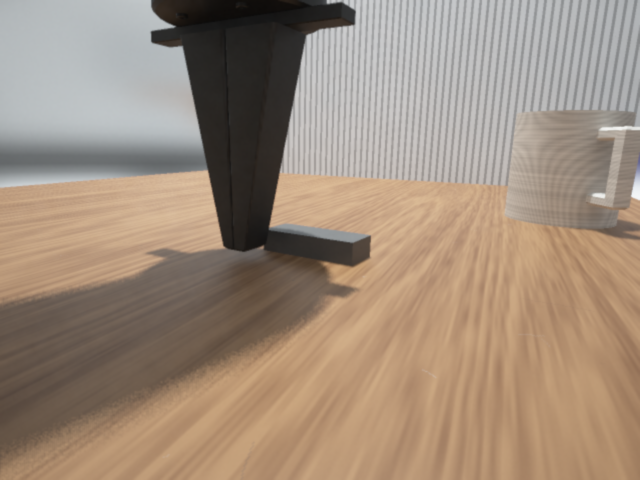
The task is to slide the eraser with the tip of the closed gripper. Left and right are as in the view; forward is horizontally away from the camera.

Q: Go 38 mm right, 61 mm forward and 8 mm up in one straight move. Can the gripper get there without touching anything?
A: No
